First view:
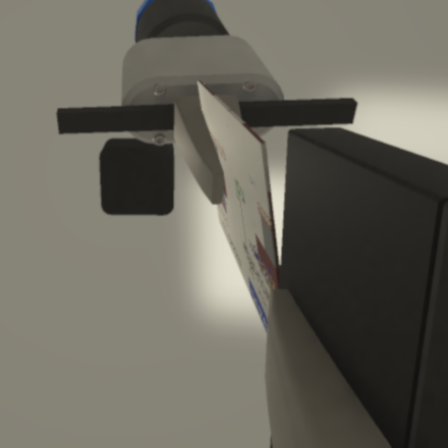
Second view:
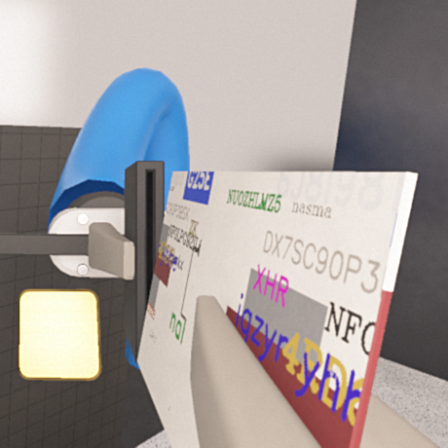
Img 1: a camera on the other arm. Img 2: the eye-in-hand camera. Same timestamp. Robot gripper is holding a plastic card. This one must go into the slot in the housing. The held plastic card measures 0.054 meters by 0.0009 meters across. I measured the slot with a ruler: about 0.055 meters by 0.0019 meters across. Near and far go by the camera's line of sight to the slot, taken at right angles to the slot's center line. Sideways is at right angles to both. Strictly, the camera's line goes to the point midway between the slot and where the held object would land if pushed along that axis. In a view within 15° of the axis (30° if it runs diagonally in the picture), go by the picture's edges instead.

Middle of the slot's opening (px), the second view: (150,261)
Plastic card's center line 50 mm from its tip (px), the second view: (217,329)
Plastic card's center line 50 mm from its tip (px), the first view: (228,187)
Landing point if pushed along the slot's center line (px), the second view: (150,261)
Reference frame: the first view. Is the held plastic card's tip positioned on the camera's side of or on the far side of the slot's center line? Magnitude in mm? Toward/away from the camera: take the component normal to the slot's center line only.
0.0 mm
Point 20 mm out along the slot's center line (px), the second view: (161,272)
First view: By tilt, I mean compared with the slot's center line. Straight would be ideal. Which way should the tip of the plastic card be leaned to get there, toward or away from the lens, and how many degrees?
Toward the lens, 1.5°
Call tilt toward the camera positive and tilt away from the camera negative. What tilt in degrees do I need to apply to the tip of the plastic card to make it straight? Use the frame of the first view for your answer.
+1.5°
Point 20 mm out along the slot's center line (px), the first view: (265,257)
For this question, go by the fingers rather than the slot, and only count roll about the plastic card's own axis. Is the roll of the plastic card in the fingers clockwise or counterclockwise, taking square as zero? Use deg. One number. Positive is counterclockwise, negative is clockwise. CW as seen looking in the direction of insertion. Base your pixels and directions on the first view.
-9.3
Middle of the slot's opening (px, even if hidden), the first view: (301,306)
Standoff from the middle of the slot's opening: 11.4 mm
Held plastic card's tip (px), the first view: (278,275)
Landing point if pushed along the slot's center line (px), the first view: (301,306)
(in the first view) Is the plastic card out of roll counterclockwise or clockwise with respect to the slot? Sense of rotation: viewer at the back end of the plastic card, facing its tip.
Clockwise
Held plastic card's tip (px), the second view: (156,267)
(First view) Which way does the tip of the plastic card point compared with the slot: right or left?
Left
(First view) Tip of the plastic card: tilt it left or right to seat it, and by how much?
Right by 4.1°
